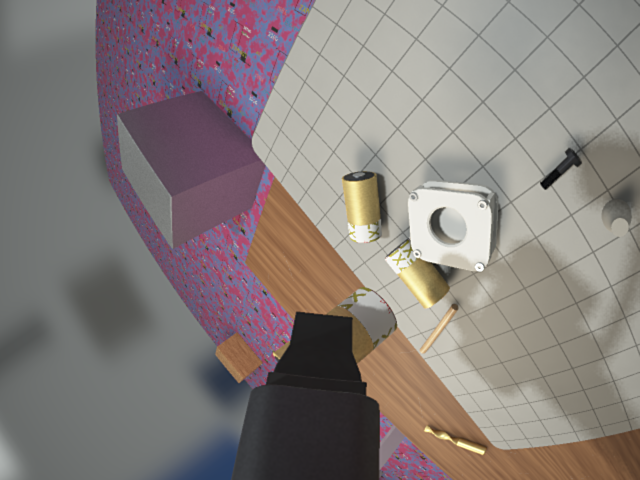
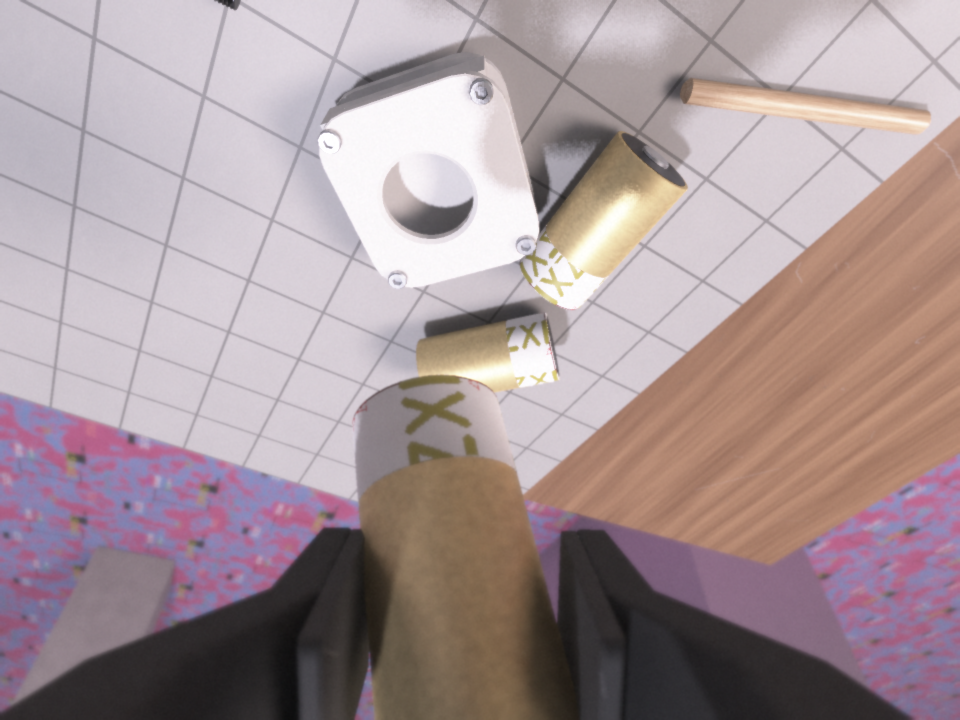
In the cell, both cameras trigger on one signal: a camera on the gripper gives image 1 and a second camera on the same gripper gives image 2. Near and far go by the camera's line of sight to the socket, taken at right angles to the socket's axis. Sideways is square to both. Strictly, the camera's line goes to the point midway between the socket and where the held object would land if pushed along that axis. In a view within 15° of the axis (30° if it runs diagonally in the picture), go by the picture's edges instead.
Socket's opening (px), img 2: (427, 200)
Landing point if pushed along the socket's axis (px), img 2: (445, 199)
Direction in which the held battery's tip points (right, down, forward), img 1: [0.77, -0.51, 0.39]
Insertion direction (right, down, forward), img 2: [-0.01, -0.68, 0.73]
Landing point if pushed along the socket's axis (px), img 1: (445, 234)
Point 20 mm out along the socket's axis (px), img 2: (422, 236)
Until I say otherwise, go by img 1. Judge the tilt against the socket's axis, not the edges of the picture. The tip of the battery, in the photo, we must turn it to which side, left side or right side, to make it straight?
left
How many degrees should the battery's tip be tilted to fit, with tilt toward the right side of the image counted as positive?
-6°
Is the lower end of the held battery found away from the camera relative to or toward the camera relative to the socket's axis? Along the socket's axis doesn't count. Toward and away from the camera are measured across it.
Away
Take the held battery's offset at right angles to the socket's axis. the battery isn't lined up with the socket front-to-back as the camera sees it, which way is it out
back, away from the camera
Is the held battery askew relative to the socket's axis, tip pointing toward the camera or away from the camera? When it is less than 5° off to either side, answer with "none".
Toward
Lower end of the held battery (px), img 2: (426, 416)
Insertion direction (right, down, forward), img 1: [0.65, -0.44, 0.62]
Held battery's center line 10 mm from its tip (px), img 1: (361, 322)
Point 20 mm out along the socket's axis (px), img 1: (434, 241)
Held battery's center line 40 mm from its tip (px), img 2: (469, 666)
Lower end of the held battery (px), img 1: (377, 309)
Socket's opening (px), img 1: (446, 227)
